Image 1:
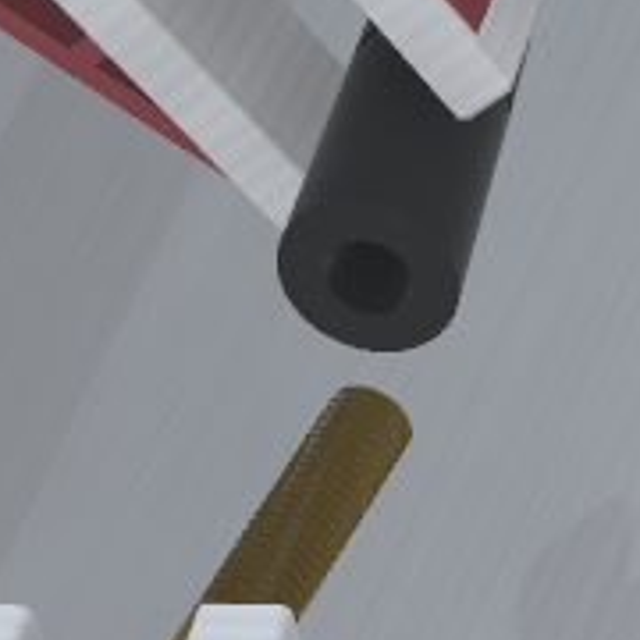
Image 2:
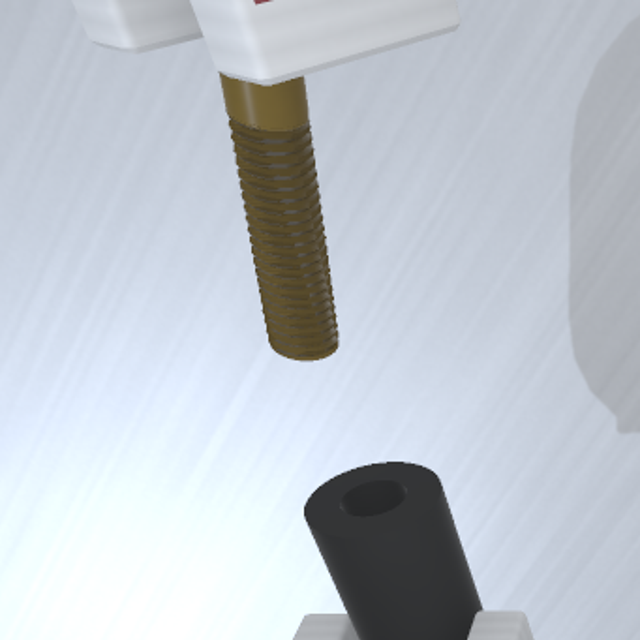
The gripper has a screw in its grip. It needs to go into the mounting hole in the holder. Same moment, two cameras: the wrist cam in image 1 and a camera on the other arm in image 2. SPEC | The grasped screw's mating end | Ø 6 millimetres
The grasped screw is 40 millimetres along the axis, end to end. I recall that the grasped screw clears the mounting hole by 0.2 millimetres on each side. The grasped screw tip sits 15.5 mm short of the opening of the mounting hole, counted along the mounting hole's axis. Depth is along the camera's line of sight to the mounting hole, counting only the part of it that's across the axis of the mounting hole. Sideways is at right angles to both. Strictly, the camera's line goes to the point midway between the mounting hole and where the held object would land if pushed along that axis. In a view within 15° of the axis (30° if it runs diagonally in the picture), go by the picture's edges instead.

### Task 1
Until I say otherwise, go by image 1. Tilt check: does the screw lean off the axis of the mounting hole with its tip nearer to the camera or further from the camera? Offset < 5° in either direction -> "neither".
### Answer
nearer

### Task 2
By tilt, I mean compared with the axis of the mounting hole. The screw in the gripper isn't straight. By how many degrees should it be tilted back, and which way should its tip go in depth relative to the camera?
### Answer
10°, tip away from the camera

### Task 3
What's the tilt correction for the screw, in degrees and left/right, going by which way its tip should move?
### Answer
11° left

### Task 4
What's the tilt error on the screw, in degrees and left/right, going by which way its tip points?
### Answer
11° right

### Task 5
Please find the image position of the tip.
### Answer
(373, 416)

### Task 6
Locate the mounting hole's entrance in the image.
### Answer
(368, 278)

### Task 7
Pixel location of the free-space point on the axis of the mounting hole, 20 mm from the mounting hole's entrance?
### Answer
(312, 447)

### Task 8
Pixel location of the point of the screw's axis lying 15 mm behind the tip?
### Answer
(276, 567)

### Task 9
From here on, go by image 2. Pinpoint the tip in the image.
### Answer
(304, 343)

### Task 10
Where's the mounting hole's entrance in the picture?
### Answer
(373, 498)

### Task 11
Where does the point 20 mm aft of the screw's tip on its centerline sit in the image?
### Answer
(269, 123)

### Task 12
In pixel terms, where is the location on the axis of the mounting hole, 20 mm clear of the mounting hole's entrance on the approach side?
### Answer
(300, 308)

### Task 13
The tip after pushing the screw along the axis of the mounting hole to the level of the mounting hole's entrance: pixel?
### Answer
(360, 484)

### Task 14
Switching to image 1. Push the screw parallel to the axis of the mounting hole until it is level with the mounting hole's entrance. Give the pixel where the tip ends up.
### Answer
(412, 287)
